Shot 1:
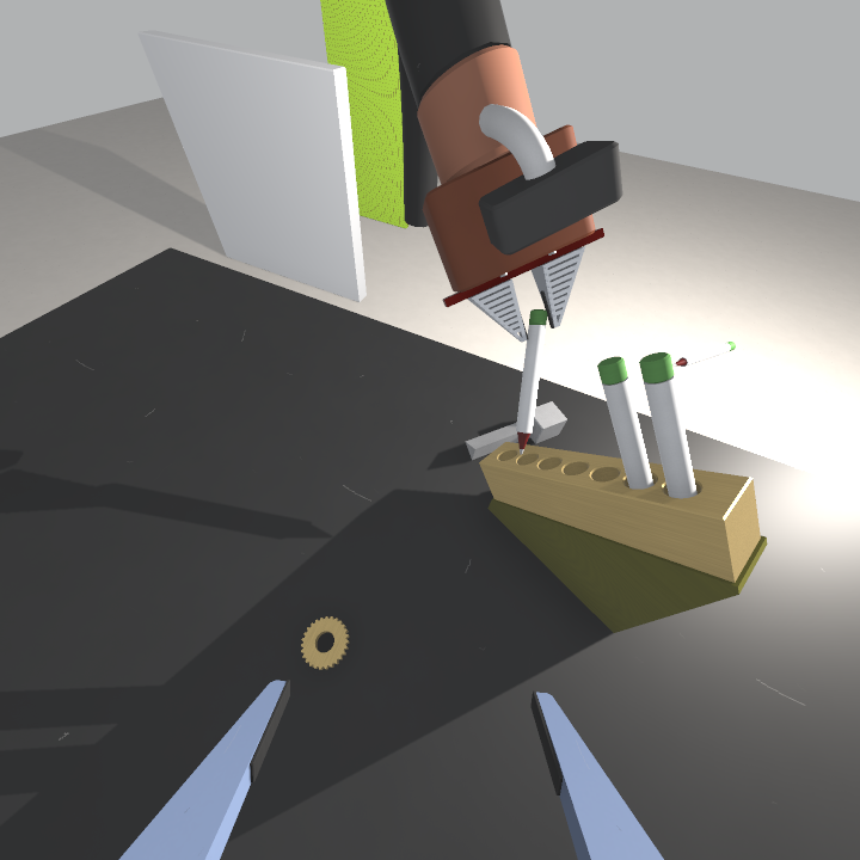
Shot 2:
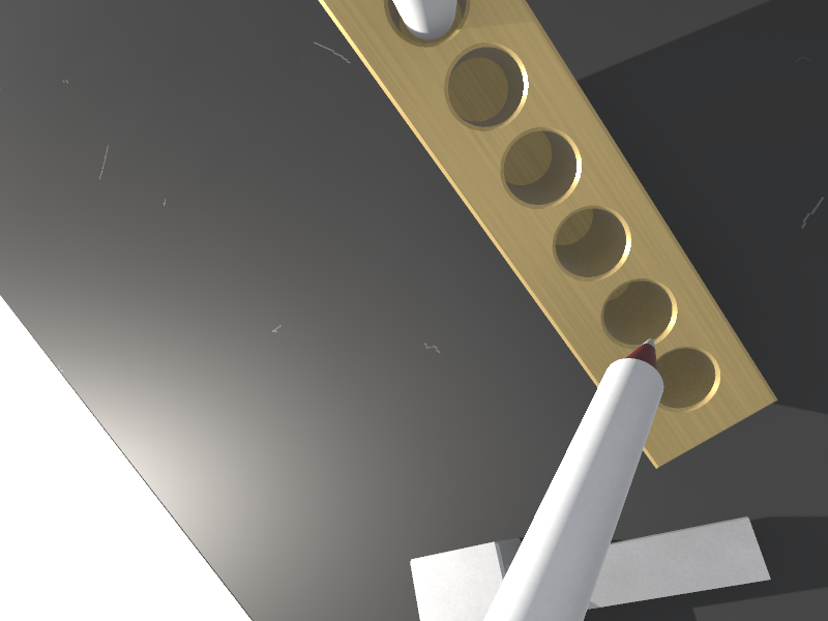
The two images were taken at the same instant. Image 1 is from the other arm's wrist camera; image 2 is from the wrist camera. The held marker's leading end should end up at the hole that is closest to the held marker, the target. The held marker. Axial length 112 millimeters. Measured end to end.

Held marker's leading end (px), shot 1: (521, 454)
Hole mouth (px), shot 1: (527, 458)
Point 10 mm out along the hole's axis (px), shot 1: (523, 447)
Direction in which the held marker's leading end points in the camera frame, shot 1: [-0.08, 0.98, 0.17]
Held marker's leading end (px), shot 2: (651, 340)
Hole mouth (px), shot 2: (638, 314)
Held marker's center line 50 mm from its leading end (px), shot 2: (595, 473)
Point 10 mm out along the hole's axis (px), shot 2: (651, 328)
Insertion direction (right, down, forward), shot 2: [0.04, -0.32, 0.95]
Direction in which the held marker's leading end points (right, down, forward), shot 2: [0.48, -0.46, 0.74]
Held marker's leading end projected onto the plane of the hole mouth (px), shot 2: (648, 337)
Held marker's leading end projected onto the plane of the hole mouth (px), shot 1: (521, 456)
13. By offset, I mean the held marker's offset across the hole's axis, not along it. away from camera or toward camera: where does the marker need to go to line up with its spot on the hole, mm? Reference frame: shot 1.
toward camera, 5.9 mm
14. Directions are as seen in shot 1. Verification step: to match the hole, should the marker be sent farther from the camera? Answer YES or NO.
NO
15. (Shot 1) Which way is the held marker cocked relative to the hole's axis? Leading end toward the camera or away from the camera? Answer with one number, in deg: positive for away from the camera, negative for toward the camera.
-14
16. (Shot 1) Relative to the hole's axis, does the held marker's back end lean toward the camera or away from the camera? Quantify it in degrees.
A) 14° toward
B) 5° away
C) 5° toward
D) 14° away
D
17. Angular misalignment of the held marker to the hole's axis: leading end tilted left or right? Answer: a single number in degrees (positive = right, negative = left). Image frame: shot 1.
-26
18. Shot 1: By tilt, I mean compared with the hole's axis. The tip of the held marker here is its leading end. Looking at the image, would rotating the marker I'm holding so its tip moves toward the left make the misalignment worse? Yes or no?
Yes
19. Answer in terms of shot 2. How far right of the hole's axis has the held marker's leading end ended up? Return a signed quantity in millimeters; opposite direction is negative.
3.1
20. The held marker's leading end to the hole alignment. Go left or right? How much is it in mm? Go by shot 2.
Left, 3.1 mm
